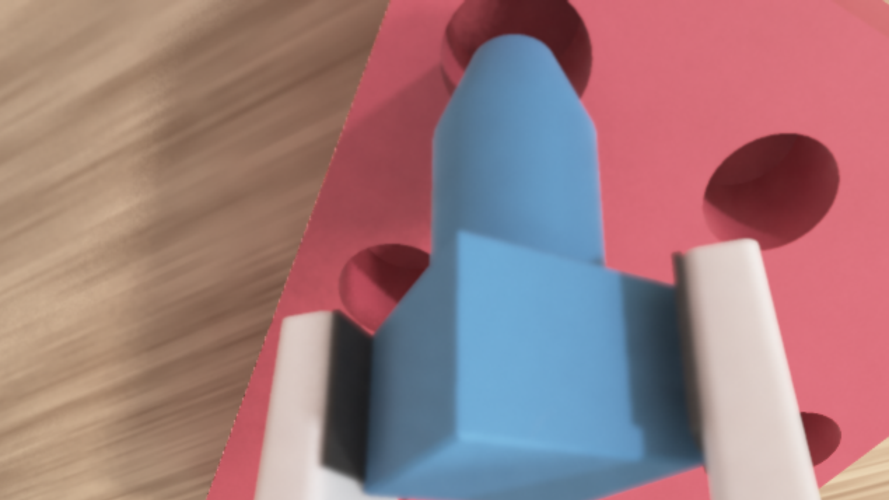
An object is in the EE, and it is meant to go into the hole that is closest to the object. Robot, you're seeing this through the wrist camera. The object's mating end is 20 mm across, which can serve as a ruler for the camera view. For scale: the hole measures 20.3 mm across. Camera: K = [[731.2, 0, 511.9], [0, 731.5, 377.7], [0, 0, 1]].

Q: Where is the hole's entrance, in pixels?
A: (516, 63)
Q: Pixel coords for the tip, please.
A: (513, 67)
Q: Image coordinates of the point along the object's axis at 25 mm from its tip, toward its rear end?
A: (517, 236)
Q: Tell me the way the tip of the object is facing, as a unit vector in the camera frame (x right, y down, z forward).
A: [-0.02, -0.94, 0.35]
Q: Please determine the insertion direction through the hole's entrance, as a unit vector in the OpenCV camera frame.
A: [0.00, -0.70, 0.71]
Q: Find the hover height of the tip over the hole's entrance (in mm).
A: 3.3
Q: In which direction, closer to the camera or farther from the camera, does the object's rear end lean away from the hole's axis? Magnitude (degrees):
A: 25 degrees farther
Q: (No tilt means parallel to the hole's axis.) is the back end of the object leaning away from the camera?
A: yes
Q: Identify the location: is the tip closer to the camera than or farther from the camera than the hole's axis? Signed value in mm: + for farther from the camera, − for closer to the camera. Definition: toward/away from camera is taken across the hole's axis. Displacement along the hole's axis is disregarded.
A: -0.7
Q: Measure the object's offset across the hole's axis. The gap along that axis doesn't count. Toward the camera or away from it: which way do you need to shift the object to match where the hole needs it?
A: Away
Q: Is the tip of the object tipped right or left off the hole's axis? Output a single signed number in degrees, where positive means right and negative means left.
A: -1
